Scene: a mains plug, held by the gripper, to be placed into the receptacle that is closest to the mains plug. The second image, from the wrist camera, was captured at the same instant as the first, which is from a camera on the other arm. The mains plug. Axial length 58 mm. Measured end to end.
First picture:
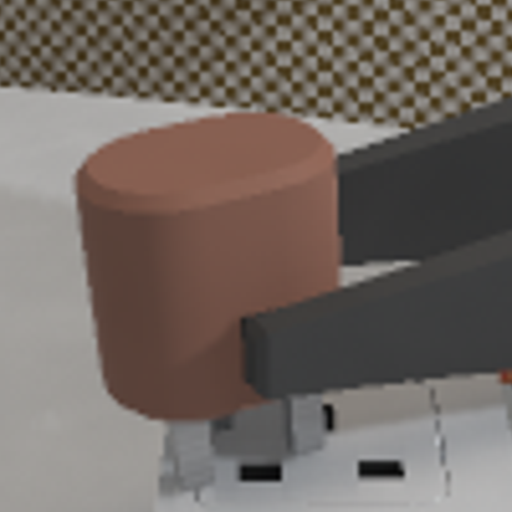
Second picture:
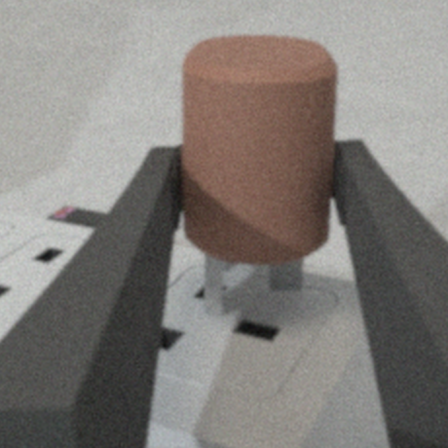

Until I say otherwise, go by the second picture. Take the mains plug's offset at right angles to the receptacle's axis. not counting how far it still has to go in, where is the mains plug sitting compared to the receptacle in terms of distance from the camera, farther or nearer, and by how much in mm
farther, 15 mm

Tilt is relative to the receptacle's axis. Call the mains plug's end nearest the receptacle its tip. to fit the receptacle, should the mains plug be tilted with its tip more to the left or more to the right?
right

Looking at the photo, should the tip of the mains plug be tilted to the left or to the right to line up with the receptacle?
To the right.

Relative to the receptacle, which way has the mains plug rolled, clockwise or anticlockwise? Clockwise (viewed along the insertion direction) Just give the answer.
anticlockwise

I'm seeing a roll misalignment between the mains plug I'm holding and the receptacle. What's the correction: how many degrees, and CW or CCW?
24° CW

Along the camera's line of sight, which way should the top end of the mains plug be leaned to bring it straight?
Toward the camera

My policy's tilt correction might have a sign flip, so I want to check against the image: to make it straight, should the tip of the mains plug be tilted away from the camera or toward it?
The tip should be tilted away from the camera.

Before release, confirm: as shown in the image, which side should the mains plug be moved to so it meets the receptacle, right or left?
Left

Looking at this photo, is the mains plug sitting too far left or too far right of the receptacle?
It's sitting too far right.
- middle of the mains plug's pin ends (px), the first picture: [231, 441]
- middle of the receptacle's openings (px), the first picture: [319, 440]
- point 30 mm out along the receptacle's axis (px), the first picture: [317, 301]
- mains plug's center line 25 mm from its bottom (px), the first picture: [219, 324]
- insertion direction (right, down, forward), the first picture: [-0.04, 0.83, 0.56]
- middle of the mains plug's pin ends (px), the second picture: [254, 286]
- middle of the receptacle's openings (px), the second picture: [226, 322]
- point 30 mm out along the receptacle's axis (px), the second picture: [222, 201]
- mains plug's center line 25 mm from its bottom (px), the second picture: [256, 191]
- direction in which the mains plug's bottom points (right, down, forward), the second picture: [0.00, 0.95, 0.30]
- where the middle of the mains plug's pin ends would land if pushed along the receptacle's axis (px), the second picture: [254, 288]
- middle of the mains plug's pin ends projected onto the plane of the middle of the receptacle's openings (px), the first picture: [232, 443]
